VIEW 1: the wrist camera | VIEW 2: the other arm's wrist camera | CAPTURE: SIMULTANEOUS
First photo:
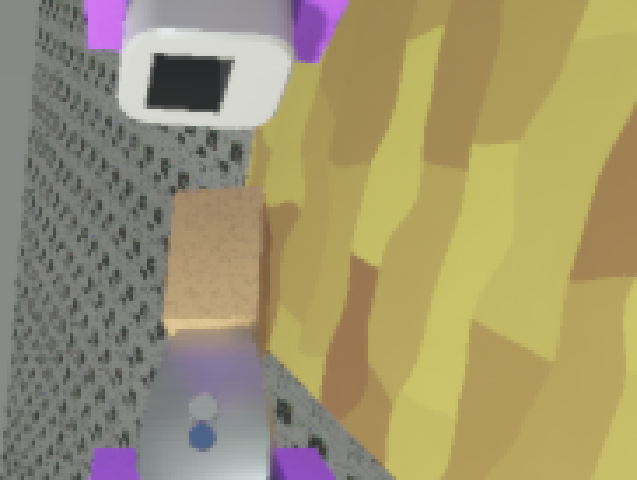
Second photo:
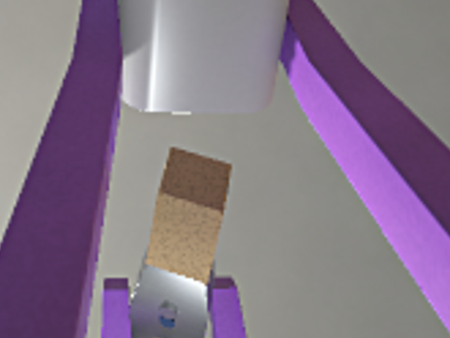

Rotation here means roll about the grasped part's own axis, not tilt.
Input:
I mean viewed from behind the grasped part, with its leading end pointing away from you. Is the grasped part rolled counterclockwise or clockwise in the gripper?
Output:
counterclockwise
